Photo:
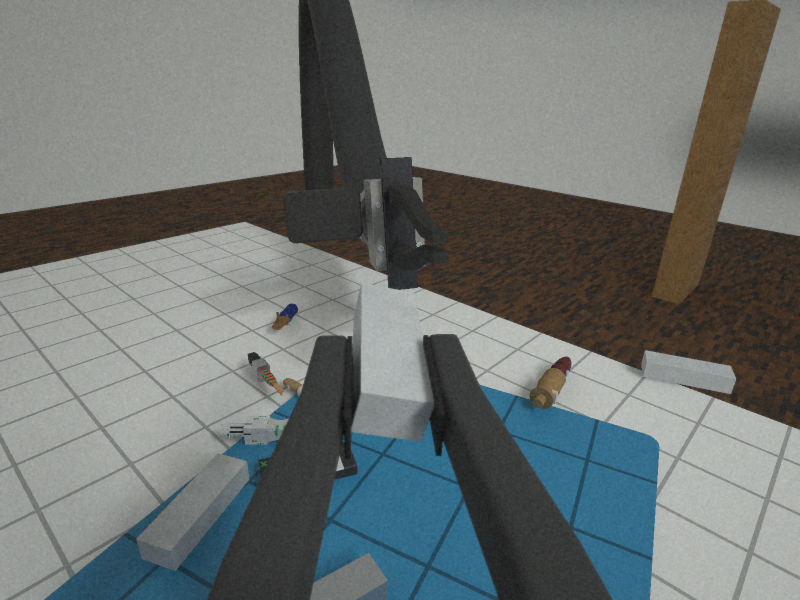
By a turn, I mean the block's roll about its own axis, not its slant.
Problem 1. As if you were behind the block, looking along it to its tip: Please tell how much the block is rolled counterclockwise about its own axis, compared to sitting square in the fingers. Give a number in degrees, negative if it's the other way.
-13

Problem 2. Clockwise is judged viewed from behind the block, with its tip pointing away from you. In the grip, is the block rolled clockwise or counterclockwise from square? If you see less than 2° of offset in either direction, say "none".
clockwise

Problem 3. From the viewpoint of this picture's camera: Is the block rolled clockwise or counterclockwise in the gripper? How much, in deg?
clockwise, 13°

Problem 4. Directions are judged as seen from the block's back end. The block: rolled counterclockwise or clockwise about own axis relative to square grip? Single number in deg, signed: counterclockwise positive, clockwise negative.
-13
